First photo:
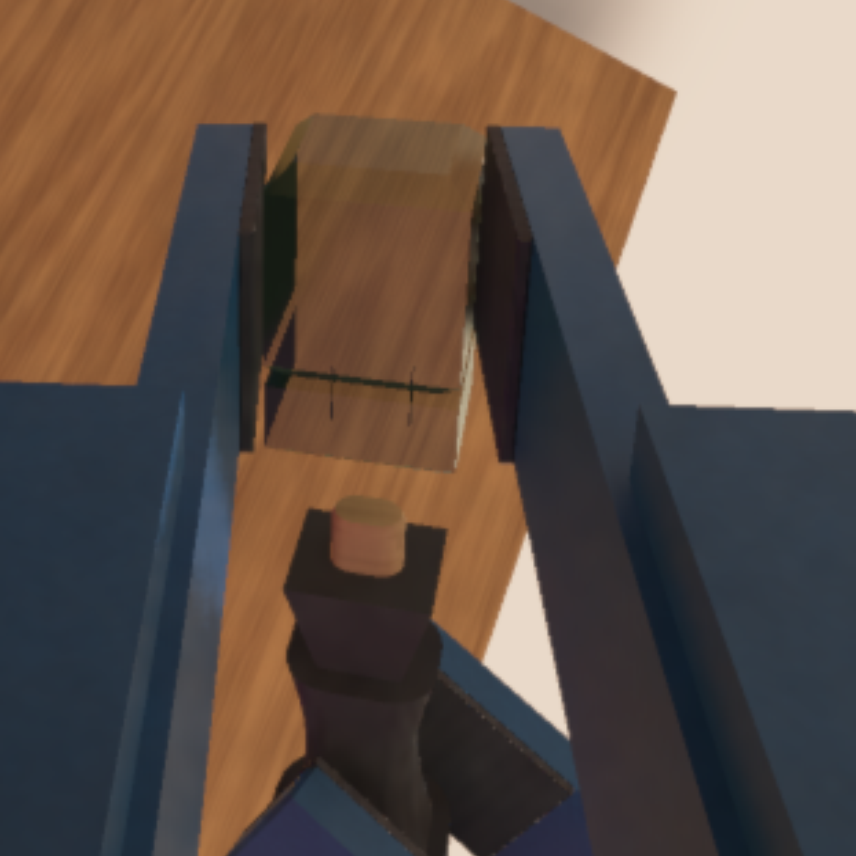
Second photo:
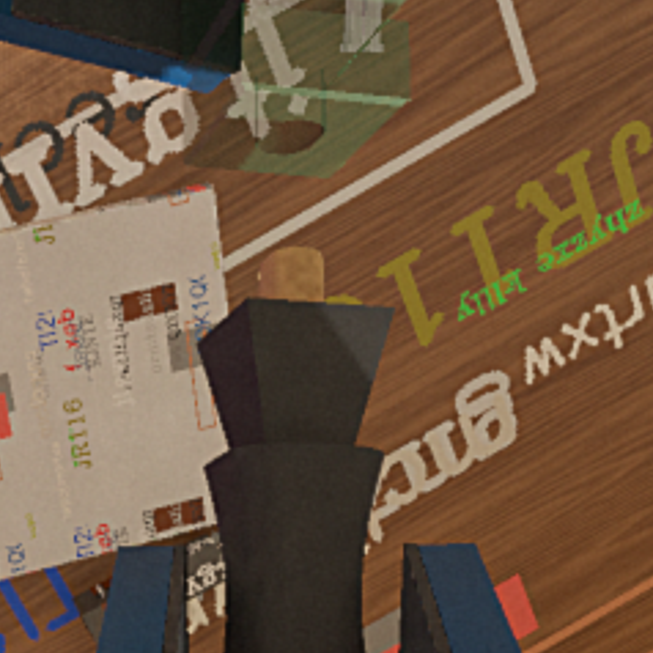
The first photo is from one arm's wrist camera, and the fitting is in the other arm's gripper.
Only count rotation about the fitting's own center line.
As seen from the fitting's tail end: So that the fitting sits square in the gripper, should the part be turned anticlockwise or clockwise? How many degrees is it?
Anticlockwise, 18 deg
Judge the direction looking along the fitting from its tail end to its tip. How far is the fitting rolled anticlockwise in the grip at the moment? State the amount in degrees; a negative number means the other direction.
-18
